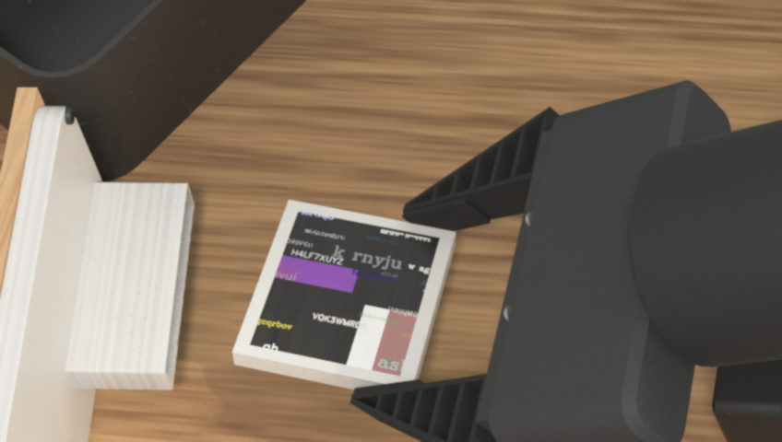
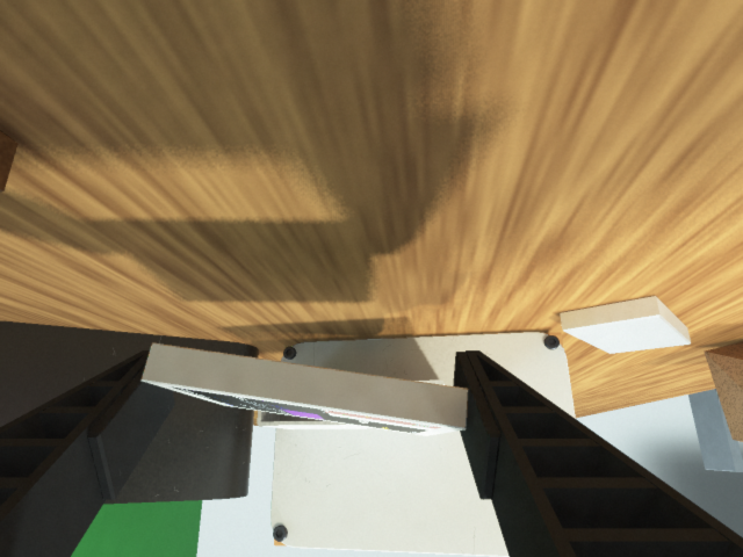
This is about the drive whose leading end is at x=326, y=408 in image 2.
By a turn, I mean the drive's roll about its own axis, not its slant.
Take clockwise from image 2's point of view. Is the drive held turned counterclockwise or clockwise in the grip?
Clockwise

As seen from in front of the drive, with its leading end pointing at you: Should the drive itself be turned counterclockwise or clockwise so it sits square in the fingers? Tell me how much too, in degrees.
8° clockwise
